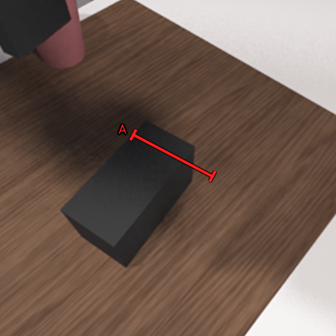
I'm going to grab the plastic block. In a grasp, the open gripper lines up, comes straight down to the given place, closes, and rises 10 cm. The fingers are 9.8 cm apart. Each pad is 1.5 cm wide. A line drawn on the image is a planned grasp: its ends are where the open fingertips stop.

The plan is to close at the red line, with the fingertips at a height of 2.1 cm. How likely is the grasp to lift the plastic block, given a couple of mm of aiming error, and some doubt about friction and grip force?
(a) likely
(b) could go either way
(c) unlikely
a
